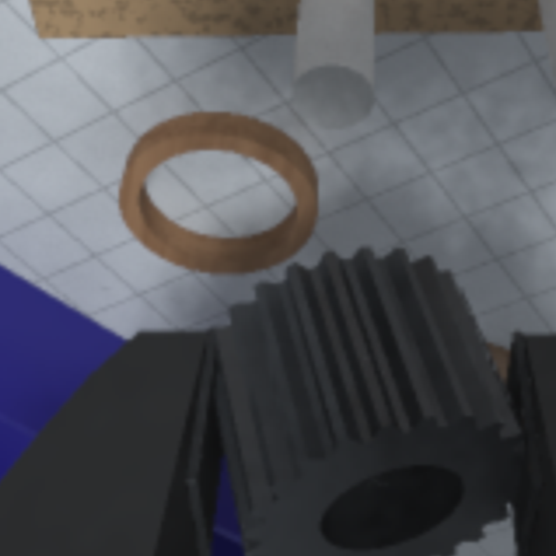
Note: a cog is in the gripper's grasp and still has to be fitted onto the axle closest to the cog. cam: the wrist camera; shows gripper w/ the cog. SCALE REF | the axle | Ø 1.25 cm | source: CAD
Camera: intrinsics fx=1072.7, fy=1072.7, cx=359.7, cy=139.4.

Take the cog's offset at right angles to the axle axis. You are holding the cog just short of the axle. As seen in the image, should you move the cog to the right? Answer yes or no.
No

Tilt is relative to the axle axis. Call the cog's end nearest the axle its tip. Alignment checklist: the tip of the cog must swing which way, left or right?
right

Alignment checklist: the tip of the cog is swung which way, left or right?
left

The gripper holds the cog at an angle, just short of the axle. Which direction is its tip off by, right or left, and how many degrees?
Left, 16 degrees
